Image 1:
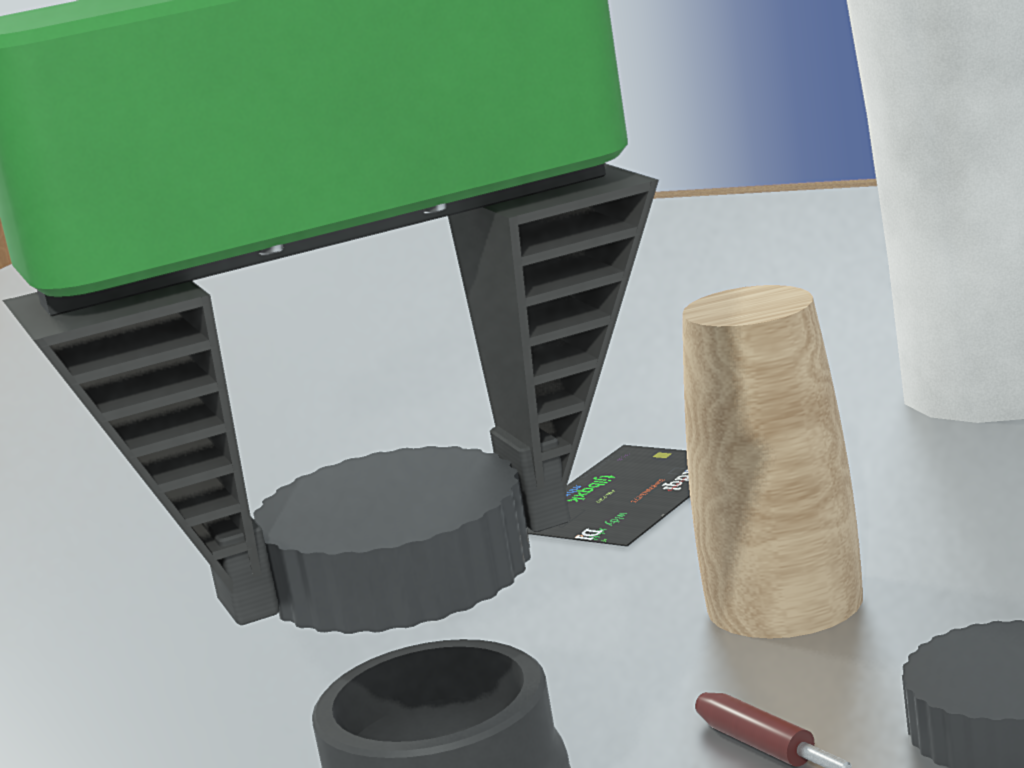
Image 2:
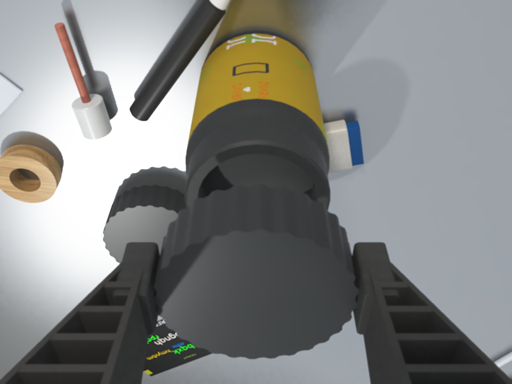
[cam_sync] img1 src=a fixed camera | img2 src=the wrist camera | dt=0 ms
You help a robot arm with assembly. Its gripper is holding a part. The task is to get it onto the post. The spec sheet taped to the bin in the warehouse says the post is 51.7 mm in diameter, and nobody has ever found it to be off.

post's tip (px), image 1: [428, 692]
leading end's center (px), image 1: [399, 572]
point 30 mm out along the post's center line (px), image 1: [403, 567]
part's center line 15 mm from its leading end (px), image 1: [386, 508]
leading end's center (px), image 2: [256, 256]
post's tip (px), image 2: [257, 202]
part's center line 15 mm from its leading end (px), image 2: [256, 295]
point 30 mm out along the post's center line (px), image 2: [257, 266]
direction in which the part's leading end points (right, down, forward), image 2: [0.00, -0.64, 0.77]
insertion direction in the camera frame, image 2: [0.00, -0.64, 0.77]
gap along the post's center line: 28.0 mm
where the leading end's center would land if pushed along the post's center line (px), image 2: [256, 197]
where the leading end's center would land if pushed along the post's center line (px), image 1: [421, 688]
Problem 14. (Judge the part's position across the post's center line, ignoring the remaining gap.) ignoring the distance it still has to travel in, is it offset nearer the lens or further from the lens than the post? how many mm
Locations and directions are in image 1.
further from the lens, 2.3 mm
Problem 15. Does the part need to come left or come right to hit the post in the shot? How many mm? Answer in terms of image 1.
Right, 1.2 mm
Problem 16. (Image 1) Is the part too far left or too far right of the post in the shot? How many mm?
Left, 1.2 mm
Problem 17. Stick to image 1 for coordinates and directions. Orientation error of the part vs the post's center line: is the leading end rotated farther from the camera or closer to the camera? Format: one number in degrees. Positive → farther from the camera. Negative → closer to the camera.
0
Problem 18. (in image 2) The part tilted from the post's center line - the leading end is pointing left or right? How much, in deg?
0°
